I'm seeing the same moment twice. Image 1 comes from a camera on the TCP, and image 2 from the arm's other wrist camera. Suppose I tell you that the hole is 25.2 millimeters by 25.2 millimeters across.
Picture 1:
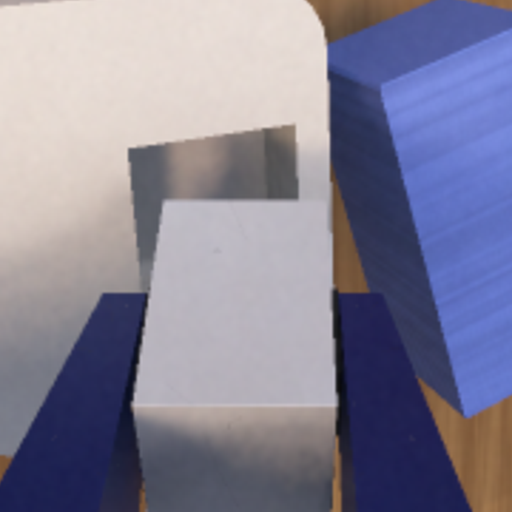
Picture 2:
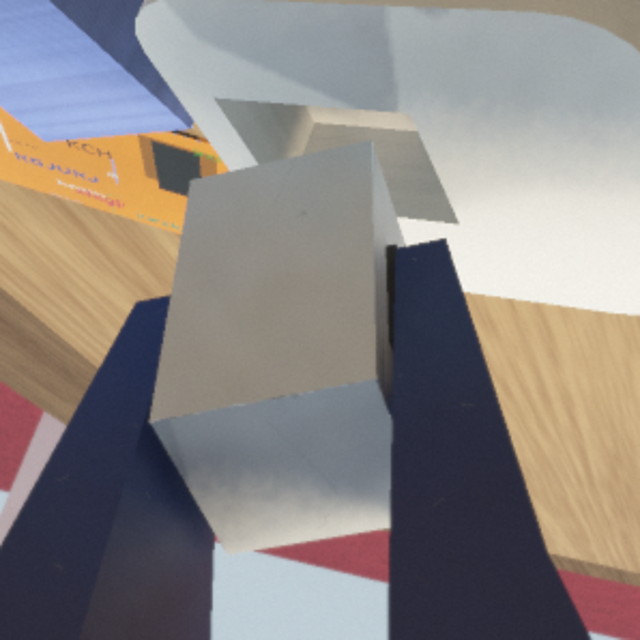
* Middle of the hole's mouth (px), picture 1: (219, 219)
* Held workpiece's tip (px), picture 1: (246, 261)
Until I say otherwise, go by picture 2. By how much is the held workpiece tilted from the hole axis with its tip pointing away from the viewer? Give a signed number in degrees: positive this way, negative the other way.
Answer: 27.2
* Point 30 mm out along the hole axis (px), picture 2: (264, 387)
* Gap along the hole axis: 11 mm
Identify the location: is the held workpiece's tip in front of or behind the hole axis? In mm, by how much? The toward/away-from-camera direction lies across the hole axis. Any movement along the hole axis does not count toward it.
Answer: 2 mm in front
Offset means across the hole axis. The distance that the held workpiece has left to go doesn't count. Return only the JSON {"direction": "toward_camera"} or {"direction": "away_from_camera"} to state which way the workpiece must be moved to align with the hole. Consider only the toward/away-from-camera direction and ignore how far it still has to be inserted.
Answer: {"direction": "away_from_camera"}
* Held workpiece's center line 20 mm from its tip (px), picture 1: (242, 367)
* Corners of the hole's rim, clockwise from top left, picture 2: (213, 97), (409, 113), (460, 224), (285, 203)
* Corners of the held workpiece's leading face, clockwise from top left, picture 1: (163, 199), (326, 199), (322, 317), (174, 317)
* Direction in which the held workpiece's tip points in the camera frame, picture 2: [0.00, -0.63, 0.78]
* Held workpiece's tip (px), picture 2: (307, 229)
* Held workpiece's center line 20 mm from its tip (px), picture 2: (301, 352)
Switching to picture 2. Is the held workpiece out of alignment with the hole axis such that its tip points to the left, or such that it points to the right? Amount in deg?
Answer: 10.8° left
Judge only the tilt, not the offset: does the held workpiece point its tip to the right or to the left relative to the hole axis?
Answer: Left
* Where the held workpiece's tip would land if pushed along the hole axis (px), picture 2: (334, 151)
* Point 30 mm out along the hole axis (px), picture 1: (300, 294)
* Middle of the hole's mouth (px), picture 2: (341, 163)
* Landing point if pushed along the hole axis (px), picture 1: (221, 236)
